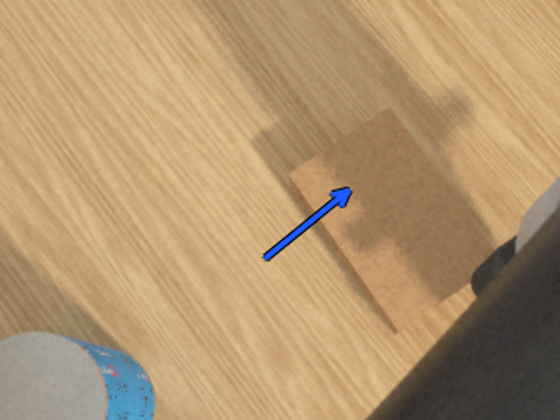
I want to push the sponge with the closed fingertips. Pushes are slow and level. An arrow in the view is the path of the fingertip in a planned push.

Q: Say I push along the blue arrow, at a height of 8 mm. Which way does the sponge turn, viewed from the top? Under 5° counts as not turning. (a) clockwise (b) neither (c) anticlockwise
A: a
